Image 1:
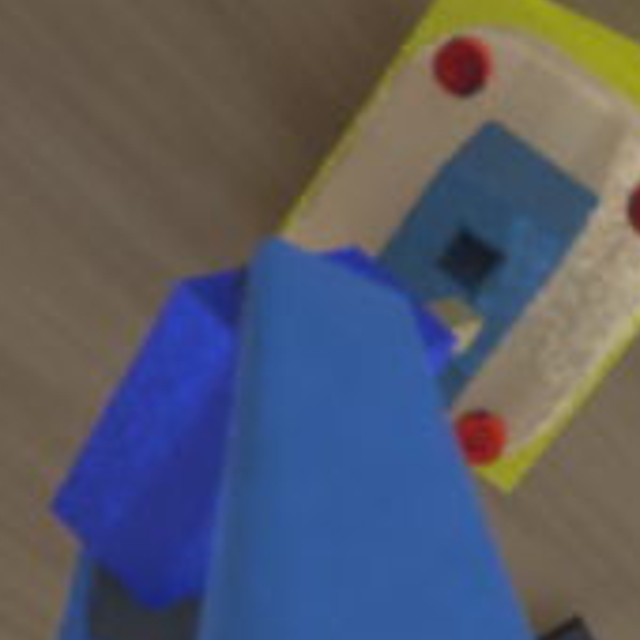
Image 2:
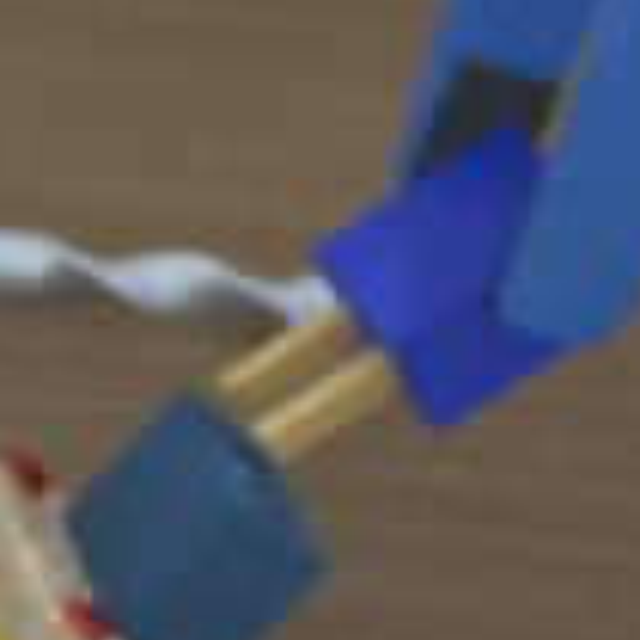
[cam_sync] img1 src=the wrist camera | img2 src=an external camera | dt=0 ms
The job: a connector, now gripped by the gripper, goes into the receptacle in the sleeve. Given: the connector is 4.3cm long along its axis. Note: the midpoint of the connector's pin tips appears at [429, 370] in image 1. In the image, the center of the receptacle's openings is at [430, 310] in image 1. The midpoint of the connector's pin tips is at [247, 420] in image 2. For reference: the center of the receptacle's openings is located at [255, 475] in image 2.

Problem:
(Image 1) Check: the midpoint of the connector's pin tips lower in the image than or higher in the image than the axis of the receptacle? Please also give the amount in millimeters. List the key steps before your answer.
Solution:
Tip at [429, 370], receptacle at [430, 310]
Gap along the axis ≈ 3.5 mm
Pushed straight in, it lands at [437, 360]
Its miss has a component of 49.4 px down in the image
Scale that way ≈ 9.82 px/mm
Offset = 49.4 / 9.82 = 5.0 mm
Answer: 5.0 mm lower
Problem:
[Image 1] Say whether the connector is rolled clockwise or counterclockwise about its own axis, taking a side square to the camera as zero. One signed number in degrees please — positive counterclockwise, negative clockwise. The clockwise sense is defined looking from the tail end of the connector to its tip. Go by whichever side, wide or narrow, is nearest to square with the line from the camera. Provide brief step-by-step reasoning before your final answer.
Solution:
Across its tip, its midline runs from [416, 358] to [442, 382]
Square to the camera, that would run from [424, 353] to [434, 388]
So it's rolled about 35° counterclockwise
Answer: 35
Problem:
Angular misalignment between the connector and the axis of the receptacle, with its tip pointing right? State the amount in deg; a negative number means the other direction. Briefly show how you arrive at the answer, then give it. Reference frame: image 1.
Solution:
Tip at [429, 370]
30 mm back along its center line: [252, 423]
If it were straight, that would be at [351, 476]
The difference has a component of 105.2 px left
At about 11.39 px/mm, that's 105.2 / 11.39 = 9.2 mm
Its tail end leans asin(9.2 / 30) = 18° that way, so its tip points right
Answer: 18
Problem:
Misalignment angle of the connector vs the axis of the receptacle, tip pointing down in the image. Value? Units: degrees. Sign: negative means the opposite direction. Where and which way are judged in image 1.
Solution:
6
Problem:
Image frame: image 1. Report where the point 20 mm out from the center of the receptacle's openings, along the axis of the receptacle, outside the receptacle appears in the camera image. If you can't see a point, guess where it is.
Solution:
[381, 371]
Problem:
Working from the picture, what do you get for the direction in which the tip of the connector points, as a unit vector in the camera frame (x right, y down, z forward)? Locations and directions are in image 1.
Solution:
[0.57, -0.20, 0.80]
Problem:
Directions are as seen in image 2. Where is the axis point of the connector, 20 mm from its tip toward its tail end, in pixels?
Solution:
[401, 321]
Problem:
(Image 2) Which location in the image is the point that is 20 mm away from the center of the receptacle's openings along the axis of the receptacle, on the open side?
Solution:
[381, 345]
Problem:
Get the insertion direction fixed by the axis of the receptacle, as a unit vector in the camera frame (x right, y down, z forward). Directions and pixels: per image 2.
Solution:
[-0.67, 0.70, 0.22]
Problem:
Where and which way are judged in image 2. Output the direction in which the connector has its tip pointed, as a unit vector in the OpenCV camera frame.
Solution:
[-0.84, 0.54, 0.00]
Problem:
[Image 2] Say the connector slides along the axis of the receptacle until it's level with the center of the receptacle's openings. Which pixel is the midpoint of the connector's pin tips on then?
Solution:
[225, 442]
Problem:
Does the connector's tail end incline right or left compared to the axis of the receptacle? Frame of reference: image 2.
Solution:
right
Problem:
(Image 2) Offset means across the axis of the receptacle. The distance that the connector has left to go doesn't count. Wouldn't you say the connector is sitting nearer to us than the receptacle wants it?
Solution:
No
